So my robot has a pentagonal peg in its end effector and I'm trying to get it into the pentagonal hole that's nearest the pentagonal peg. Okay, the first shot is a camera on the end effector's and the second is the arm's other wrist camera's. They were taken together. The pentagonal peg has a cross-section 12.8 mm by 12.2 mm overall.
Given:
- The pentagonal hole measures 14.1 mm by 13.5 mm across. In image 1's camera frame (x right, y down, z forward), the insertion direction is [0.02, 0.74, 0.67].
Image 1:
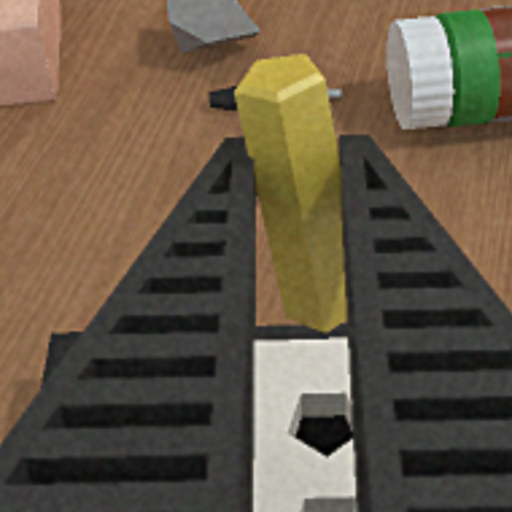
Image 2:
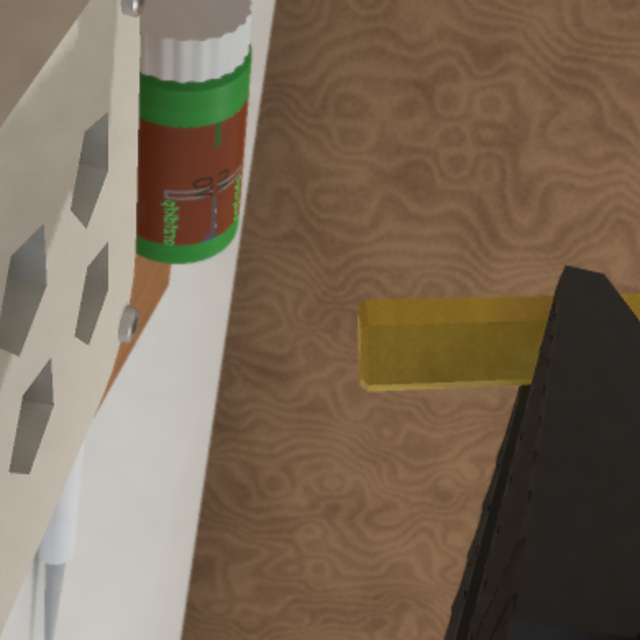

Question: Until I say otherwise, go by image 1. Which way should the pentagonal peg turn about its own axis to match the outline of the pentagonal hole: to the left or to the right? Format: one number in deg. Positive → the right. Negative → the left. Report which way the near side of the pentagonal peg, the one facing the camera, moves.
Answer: 1
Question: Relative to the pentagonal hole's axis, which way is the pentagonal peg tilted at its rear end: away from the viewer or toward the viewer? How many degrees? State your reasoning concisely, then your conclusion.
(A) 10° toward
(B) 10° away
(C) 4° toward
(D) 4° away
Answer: If it were straight, the pentagonal peg would be seen about 38° from end-on
It's seen about 48° from end-on
Its rear end leans 48 - 38 = 10° away from the viewer, so its leading end points toward the viewer
Answer: B
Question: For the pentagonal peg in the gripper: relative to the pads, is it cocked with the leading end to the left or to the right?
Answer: right
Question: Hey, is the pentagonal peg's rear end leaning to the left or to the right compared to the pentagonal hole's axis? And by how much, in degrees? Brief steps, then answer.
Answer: Leading end at x=325, y=308
30 mm back along its center line: x=295, y=157
If it were straight, that would be at x=326, y=177
The difference has a component of 31.7 px to the left
At about 6.9 px/mm, that's 31.7 / 6.9 = 4.6 mm
Its rear end leans asin(4.6 / 30) = 9° that way, so its leading end points to the right
Answer: left, 9°
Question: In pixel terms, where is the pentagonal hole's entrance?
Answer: x=325, y=421
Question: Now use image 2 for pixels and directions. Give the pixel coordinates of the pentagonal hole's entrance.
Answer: x=93, y=295
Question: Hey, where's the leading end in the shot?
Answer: x=359, y=348
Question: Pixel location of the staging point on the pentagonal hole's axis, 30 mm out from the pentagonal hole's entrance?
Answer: x=328, y=341
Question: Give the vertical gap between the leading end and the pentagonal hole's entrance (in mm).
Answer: 34.1 mm
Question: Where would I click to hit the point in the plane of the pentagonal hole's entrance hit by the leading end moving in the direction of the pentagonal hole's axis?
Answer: x=93, y=296
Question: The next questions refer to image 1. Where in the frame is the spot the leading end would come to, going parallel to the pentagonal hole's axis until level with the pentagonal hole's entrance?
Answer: x=325, y=421
